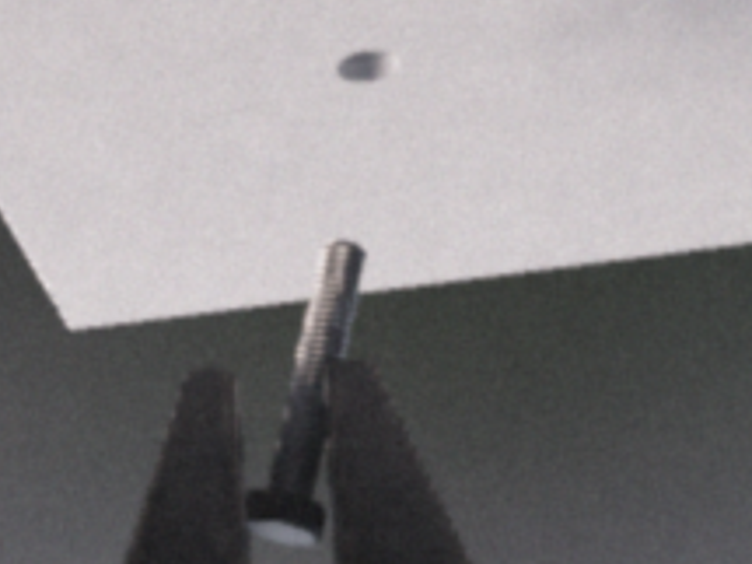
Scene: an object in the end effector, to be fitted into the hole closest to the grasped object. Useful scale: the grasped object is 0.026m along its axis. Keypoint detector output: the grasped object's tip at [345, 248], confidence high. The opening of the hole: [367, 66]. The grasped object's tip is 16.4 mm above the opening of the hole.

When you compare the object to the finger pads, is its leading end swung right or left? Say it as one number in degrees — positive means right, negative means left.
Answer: 16
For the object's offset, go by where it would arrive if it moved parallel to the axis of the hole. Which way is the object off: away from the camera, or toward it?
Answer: away
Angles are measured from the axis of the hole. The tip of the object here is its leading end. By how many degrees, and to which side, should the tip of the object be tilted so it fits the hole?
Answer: 18° to the left
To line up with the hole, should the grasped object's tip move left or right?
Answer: Right
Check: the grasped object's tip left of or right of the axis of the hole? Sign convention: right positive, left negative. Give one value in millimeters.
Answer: -4
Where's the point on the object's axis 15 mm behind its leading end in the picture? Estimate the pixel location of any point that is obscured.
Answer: [308, 410]
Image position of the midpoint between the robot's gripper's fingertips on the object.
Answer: [283, 425]
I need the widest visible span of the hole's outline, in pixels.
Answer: 64
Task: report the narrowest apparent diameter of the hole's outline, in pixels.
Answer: 32
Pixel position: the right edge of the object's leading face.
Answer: [368, 251]
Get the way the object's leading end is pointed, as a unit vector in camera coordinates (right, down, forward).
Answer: [0.23, -0.93, 0.28]
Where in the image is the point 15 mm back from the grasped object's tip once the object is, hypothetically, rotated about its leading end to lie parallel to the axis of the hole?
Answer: [364, 413]
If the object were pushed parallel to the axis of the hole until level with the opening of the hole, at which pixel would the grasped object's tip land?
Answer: [326, 78]
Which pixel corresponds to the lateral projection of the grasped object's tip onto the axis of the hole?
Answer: [388, 237]
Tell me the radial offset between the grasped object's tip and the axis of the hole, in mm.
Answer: 4
